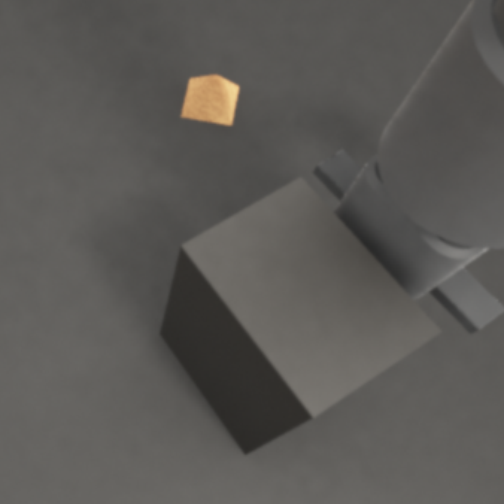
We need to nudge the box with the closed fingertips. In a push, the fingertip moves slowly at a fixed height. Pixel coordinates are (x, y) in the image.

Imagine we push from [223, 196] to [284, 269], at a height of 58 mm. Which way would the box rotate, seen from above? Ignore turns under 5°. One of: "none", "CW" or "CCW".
CW
